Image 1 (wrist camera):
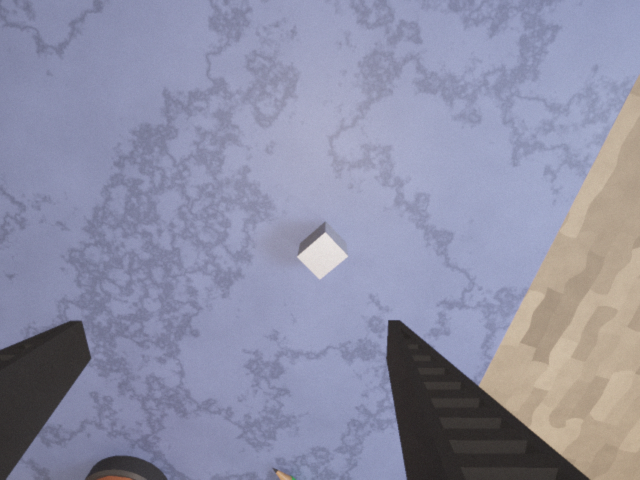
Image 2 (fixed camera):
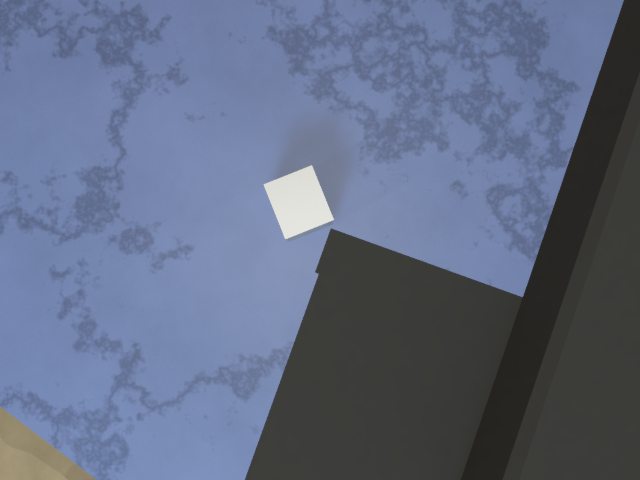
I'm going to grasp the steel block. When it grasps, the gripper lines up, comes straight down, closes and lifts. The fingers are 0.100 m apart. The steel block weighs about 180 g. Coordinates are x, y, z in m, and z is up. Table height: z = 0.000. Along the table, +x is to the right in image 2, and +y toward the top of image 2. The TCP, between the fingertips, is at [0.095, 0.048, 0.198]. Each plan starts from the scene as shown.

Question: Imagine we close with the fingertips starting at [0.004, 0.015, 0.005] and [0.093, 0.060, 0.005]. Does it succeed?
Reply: Yes

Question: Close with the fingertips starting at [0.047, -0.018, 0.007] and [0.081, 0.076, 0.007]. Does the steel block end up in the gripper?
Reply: No

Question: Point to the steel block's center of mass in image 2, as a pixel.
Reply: [299, 205]
